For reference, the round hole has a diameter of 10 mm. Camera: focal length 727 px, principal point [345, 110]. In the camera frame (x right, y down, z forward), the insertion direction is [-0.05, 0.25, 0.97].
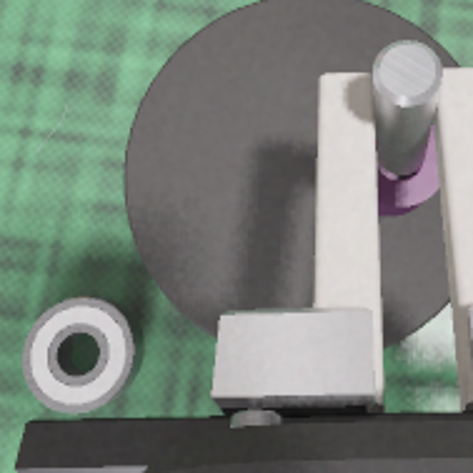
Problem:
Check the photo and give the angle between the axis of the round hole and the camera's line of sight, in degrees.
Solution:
13
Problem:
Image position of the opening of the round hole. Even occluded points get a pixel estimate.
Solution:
[398, 157]
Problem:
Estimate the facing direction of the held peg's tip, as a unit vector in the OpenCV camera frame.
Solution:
[0.05, 0.30, 0.95]
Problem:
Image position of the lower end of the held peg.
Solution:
[401, 152]
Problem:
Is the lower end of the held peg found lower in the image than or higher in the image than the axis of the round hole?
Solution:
lower
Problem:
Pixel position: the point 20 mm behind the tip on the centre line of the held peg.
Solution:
[403, 124]
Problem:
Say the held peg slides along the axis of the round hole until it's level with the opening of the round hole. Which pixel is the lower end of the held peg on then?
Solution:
[394, 162]
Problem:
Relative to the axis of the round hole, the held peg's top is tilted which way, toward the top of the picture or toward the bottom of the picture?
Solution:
up
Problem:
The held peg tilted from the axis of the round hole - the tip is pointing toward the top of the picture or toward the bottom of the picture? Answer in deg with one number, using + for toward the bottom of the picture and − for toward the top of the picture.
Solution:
+3
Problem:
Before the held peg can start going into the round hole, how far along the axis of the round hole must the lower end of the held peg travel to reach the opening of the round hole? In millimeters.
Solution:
Can't tell exactly from nearly end-on: about 0 to 16 mm. A look from the side would help.
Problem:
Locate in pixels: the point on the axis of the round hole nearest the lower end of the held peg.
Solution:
[405, 146]
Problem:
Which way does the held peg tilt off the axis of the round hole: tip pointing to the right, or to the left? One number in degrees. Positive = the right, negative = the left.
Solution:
+6
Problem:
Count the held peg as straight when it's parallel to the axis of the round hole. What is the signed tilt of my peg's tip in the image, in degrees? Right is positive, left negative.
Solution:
6°
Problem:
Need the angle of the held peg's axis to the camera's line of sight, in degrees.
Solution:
14
